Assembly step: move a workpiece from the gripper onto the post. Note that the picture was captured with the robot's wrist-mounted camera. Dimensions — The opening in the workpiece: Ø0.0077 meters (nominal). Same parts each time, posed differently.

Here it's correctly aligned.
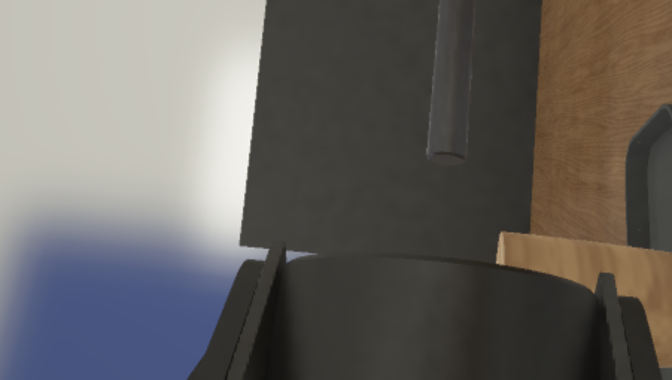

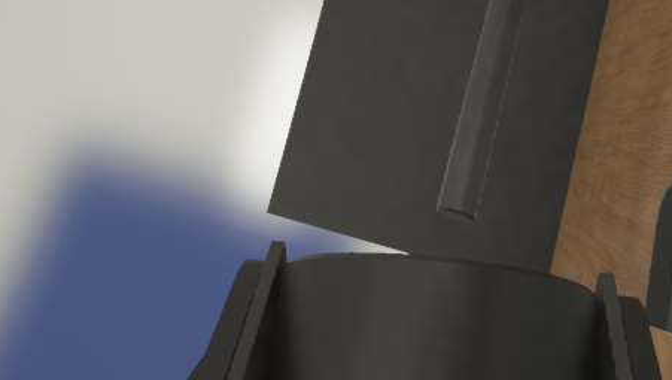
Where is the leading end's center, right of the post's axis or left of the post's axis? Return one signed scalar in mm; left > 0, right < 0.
0

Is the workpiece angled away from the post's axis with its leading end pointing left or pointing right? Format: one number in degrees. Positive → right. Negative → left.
-10

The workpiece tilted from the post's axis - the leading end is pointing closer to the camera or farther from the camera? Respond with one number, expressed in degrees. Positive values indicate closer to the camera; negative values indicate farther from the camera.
-1

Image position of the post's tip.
(455, 216)

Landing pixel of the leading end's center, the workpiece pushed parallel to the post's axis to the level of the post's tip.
(455, 211)

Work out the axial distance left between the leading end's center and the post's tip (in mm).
12 mm

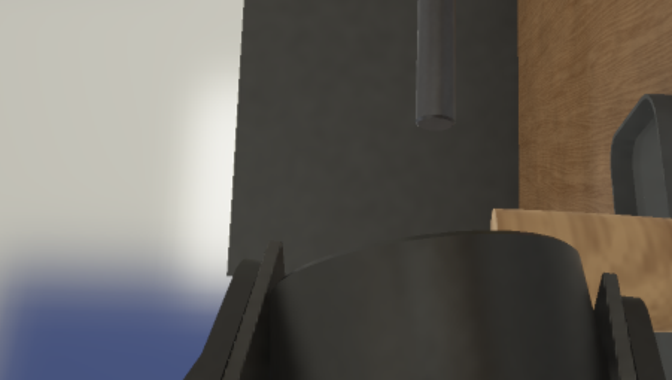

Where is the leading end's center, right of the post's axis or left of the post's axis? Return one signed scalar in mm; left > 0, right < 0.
1

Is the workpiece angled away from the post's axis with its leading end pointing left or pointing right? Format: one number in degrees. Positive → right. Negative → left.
-9

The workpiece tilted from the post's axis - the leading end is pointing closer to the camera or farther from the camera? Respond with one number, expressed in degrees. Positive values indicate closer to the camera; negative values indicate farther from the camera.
-4

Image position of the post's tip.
(435, 124)

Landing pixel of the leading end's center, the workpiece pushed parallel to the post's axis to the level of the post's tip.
(427, 132)

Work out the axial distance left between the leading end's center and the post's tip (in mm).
26 mm

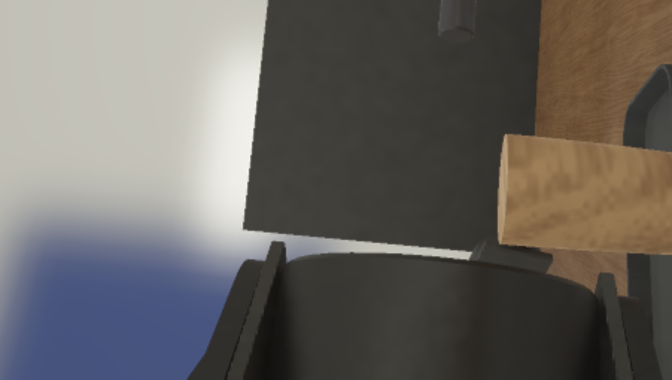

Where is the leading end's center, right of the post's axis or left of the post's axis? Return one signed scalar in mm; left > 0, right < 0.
0

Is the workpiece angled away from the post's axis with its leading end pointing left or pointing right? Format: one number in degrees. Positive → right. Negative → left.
0

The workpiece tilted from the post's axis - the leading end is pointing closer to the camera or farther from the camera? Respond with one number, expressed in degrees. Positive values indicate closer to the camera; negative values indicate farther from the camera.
0

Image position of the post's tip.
(456, 36)

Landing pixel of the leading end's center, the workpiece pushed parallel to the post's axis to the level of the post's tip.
(455, 32)

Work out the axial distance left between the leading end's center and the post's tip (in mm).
46 mm

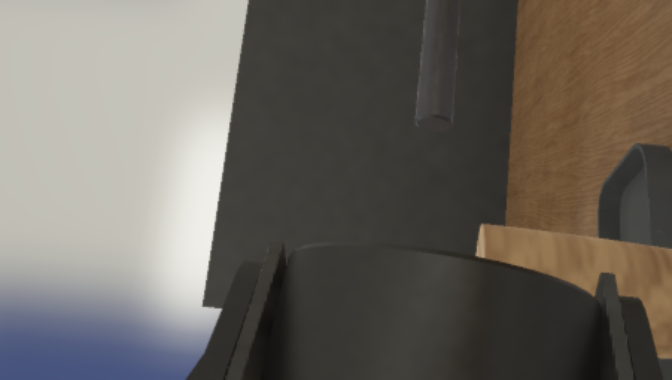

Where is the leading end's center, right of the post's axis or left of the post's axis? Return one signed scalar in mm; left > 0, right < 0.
-3

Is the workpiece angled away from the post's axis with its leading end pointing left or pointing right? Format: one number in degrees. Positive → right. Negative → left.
4

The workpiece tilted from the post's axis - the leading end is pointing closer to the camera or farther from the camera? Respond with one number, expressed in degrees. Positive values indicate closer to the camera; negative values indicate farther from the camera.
4

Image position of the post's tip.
(433, 124)

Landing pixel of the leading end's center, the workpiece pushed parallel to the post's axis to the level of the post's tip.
(451, 125)

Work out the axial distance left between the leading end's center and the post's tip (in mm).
28 mm
